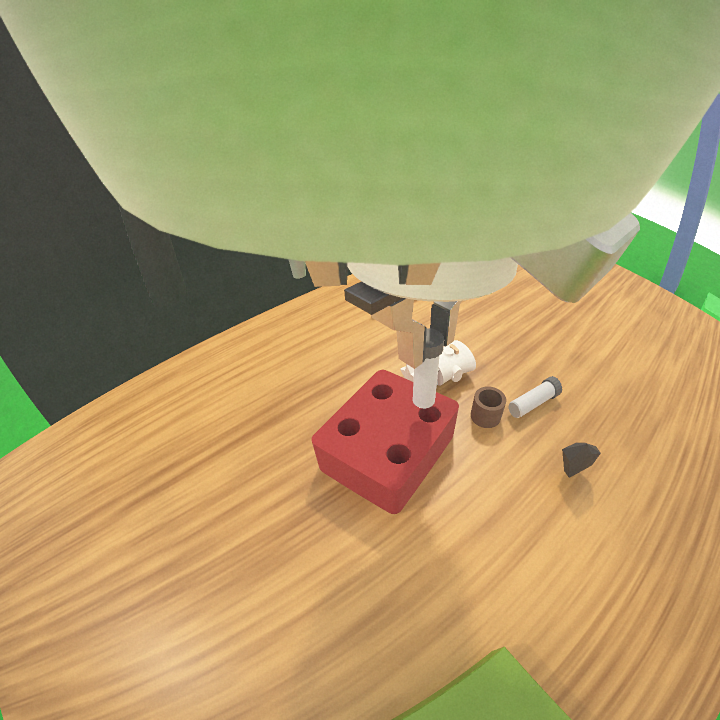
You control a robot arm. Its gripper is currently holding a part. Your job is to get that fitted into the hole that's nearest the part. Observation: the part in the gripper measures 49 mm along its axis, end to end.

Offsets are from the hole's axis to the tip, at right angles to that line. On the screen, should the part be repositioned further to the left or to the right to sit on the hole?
It should be repositioned further to the right.
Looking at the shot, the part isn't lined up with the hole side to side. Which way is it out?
Left
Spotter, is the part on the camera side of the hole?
Yes
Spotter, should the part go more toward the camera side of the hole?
No
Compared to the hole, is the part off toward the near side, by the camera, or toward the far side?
Toward the near side, 1.7 mm.
